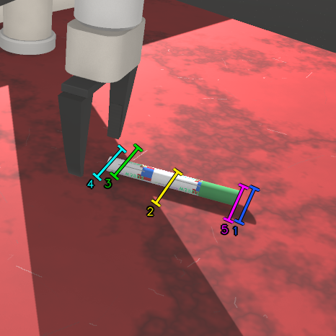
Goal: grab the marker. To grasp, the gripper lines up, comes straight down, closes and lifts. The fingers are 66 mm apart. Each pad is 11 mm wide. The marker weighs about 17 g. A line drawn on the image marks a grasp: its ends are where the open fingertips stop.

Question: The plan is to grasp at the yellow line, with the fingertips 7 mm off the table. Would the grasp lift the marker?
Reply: Yes
